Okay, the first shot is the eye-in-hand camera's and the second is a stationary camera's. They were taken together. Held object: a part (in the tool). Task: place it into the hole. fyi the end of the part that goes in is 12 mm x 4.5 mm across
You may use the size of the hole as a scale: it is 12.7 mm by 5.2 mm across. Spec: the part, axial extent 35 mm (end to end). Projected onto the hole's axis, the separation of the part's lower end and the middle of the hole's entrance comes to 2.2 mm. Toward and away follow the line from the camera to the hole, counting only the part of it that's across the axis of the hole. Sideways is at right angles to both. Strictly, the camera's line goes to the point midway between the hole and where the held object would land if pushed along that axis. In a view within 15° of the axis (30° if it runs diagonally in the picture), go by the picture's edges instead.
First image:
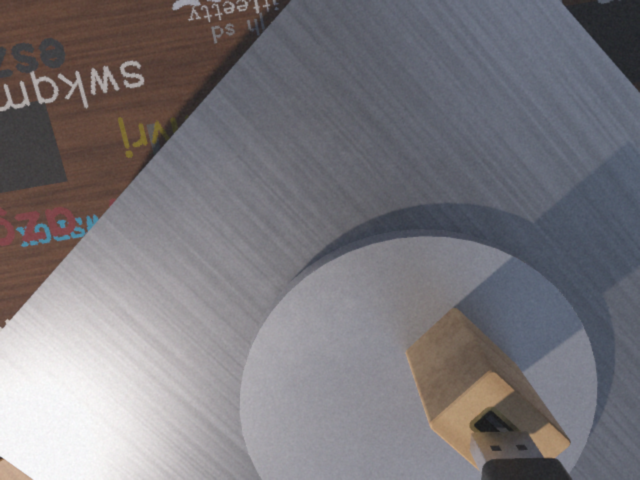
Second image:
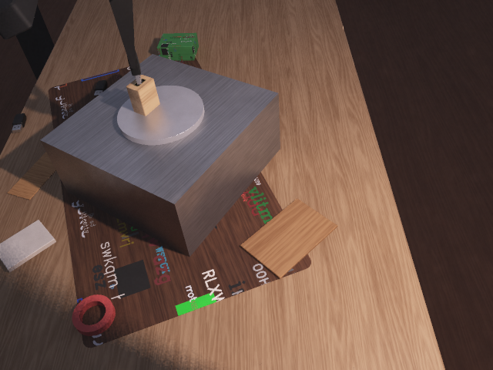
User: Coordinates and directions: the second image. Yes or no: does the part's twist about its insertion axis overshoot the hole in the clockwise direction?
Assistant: No

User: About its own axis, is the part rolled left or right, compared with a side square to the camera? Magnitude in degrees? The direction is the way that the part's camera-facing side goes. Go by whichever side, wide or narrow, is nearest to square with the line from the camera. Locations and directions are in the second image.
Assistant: Hard to tell from this view: probably between 17° left and 21° right. A closer look or another angle would help.

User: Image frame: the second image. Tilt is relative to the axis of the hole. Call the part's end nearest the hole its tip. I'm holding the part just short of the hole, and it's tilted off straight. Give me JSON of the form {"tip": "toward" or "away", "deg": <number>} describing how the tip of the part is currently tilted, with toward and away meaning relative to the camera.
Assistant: {"tip": "toward", "deg": 2}

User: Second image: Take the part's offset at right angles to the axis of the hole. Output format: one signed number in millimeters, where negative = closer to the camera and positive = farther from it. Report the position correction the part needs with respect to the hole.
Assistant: 1.3

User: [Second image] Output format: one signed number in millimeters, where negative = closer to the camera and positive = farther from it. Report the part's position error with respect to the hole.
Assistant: -1.3

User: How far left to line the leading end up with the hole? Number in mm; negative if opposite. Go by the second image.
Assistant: -0.3

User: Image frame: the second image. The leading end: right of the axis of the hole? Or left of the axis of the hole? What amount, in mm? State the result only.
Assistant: 0.3 mm left
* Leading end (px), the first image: (498, 440)
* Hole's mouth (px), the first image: (501, 435)
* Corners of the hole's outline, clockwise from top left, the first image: (472, 424), (490, 409), (529, 445), (511, 460)
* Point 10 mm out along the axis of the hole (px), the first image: (517, 464)
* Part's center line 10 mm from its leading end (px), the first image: (515, 471)
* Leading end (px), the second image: (139, 81)
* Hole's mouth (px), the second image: (139, 82)
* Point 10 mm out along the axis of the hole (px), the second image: (137, 74)
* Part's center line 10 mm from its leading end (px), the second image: (137, 73)
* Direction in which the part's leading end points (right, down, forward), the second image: [0.09, 0.70, 0.71]
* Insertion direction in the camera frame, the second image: [0.09, 0.68, 0.73]
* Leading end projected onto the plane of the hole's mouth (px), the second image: (139, 83)
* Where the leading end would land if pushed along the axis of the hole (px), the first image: (495, 434)

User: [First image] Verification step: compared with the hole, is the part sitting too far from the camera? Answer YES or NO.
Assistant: NO
